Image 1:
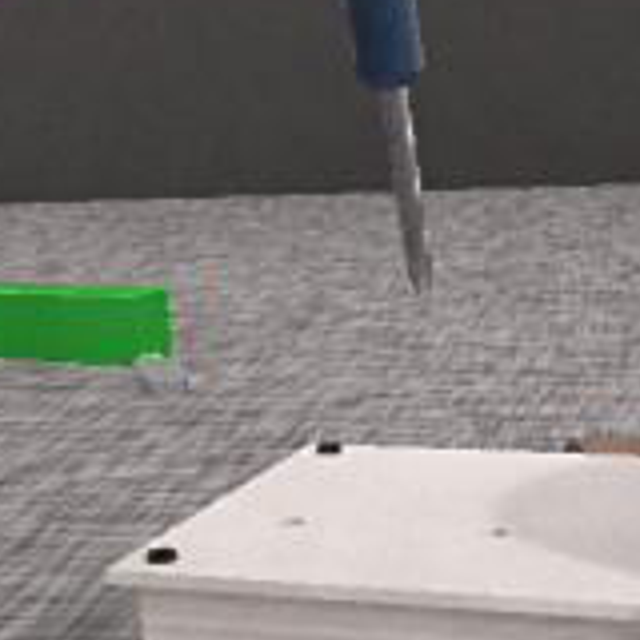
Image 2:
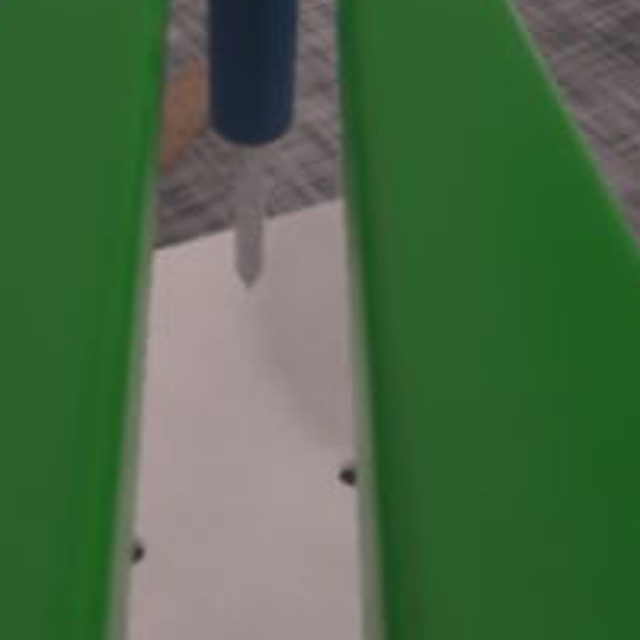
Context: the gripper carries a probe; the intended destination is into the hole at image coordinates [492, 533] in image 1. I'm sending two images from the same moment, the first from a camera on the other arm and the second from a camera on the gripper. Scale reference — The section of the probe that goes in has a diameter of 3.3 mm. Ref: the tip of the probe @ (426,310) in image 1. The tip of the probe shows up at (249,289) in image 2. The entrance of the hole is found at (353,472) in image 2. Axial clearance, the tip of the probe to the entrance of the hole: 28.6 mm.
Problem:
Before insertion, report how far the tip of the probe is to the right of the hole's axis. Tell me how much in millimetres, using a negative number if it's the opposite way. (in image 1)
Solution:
-7.8
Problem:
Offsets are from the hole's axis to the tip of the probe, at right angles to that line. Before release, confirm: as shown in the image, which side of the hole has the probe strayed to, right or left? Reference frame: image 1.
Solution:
Left
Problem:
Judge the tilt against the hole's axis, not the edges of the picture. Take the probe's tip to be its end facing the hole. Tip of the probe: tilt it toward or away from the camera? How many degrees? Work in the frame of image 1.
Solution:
Toward, 9°
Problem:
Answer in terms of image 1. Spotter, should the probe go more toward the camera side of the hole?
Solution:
Yes
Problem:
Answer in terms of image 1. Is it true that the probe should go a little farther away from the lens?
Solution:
No
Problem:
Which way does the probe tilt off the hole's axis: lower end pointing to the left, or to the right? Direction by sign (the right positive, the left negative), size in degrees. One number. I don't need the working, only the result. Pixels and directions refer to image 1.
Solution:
6
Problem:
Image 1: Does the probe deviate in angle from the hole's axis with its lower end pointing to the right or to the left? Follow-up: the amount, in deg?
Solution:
6° right
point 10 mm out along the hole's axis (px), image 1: (490,460)
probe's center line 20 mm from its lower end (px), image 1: (404,164)
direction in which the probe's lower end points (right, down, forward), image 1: [0.16, 0.88, 0.45]
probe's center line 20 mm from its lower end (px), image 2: (250,184)
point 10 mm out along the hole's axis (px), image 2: (356,419)
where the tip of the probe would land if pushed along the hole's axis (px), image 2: (250,449)
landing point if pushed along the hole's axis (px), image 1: (434,513)
